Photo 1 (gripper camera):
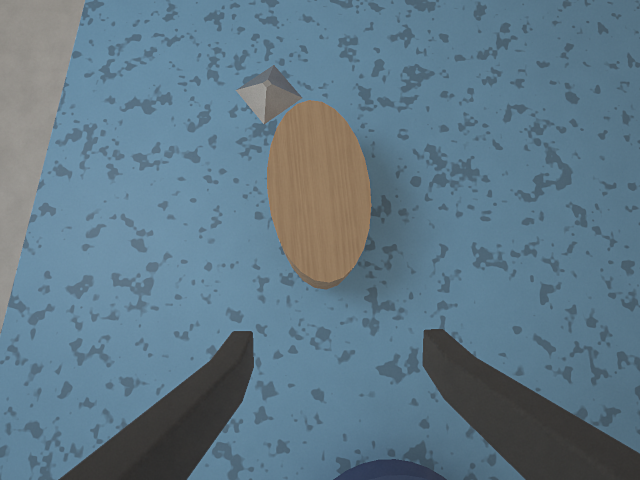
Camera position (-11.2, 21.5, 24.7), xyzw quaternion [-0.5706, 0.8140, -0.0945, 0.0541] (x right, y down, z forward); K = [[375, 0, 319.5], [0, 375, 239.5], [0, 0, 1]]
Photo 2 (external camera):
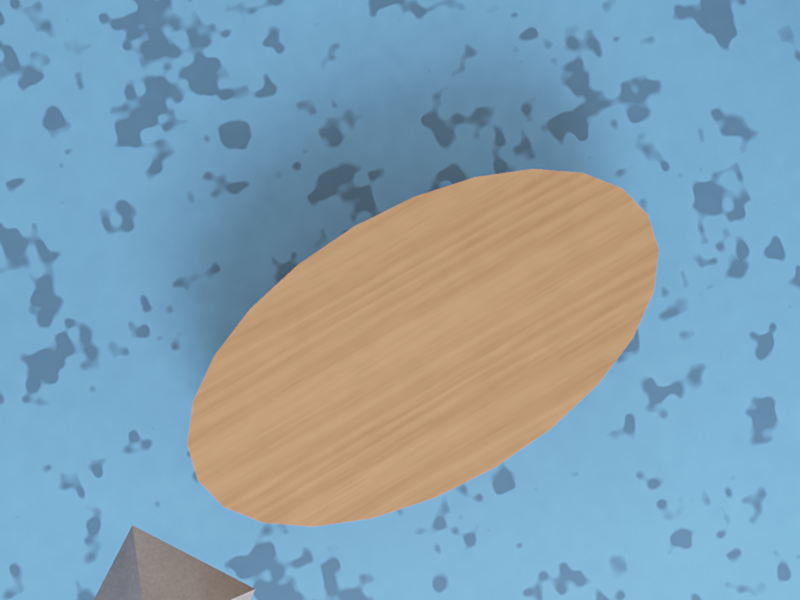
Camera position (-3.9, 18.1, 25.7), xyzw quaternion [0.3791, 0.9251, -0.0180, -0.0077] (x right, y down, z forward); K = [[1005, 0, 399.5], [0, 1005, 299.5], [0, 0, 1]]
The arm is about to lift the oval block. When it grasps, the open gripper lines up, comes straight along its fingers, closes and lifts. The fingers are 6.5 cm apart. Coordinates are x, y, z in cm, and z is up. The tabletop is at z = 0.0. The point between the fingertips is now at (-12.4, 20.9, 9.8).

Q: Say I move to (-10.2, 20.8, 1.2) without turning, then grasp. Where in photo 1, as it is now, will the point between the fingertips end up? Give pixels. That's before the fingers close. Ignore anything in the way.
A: (318, 303)

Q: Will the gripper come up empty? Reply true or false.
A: true
